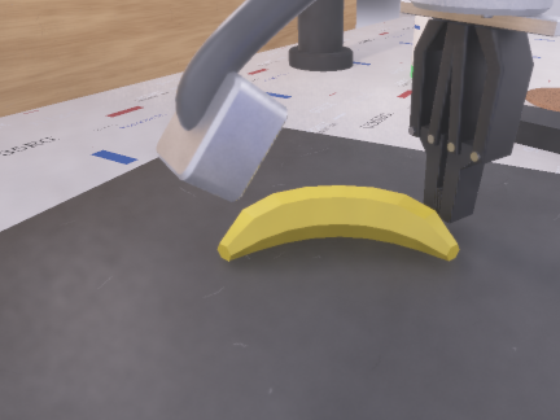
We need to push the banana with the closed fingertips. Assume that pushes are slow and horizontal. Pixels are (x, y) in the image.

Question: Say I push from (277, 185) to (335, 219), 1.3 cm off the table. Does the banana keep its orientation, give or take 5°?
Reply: No.
